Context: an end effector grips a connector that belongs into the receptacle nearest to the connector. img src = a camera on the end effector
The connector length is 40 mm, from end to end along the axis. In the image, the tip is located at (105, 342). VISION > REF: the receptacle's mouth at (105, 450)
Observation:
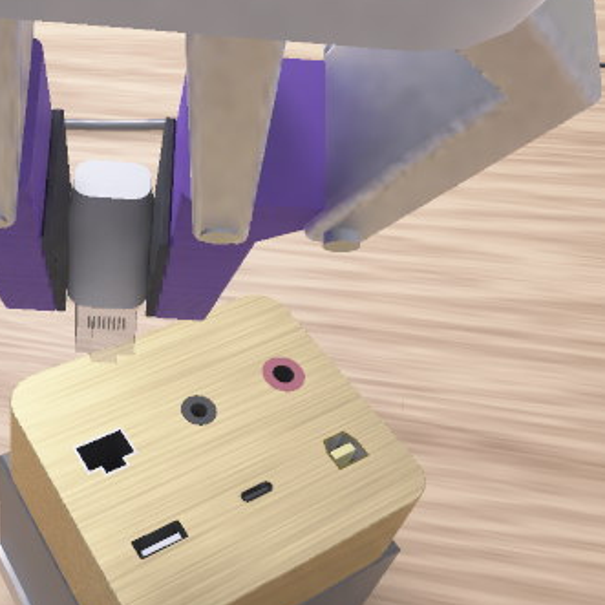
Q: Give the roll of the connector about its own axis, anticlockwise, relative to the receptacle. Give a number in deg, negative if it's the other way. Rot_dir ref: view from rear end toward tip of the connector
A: -32
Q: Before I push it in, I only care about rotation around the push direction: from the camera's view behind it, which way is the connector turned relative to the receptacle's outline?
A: Clockwise
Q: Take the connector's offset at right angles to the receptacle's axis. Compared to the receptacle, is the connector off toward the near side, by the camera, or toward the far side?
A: Toward the near side, 1.5 mm.
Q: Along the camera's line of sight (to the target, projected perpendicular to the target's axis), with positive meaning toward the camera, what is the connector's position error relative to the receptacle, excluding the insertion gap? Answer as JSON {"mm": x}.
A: {"mm": 1.5}
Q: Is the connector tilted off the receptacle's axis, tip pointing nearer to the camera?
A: yes
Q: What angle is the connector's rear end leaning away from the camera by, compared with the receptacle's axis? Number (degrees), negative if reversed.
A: 3
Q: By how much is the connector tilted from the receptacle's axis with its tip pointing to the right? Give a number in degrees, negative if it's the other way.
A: 3
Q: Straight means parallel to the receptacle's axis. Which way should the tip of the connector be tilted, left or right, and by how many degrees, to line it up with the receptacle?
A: Left, 3 degrees
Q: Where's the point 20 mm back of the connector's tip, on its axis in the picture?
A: (108, 268)
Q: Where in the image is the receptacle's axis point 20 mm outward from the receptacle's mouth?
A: (112, 399)
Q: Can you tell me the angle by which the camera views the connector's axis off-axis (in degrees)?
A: 43°
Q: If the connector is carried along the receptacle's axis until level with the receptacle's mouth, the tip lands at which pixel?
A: (92, 454)
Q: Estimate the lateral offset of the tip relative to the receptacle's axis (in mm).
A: 3.3 mm
